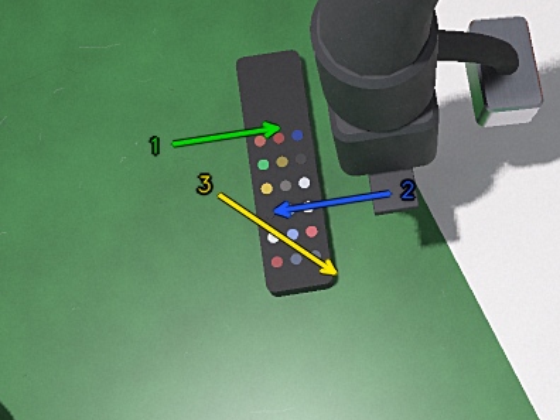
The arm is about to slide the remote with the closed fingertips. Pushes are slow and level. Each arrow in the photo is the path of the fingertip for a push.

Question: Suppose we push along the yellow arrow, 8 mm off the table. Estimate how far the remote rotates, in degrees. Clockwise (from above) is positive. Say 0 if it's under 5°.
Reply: -25
